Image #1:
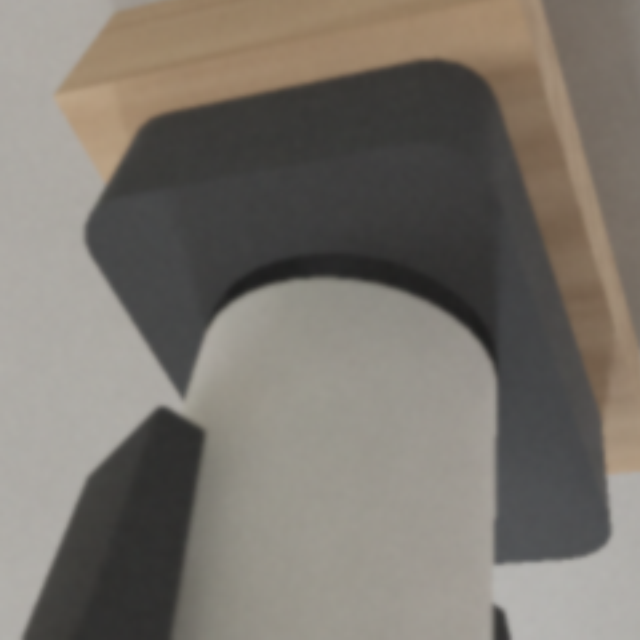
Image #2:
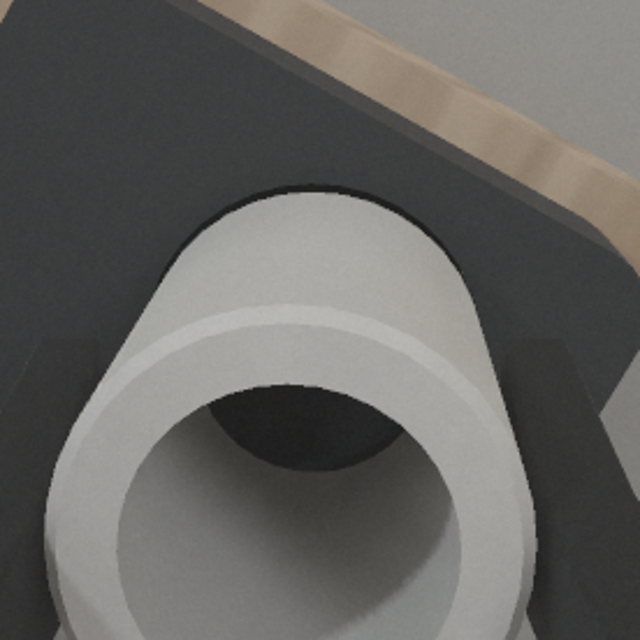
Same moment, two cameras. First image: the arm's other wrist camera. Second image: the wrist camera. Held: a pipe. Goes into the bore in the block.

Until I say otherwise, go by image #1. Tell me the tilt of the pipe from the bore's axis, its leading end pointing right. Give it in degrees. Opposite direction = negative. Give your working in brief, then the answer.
Leading end at [347, 379]
20 mm back along its center line: [320, 541]
If it were straight, that would be at [318, 536]
The difference has a component of 2.3 px right
At about 9.19 px/mm, that's 2.3 / 9.19 = 0.3 mm
Its back end leans asin(0.3 / 20) = 1° that way, so its leading end points left
So: -1

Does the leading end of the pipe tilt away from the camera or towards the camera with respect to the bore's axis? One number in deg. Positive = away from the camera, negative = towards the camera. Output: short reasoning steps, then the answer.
If it were straight, the pipe would be seen about 53° from end-on
It's seen about 56° from end-on
Its back end leans 56 - 53 = 3° away from the camera, so its leading end points towards the camera
So: -3
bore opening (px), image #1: [351, 360]
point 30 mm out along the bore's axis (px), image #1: [306, 606]
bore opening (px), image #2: [312, 349]
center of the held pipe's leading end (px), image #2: [313, 359]
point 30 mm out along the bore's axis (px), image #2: [311, 459]
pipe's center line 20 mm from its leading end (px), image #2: [305, 423]
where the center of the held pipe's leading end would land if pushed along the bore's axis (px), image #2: [313, 350]
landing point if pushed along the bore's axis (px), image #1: [351, 359]
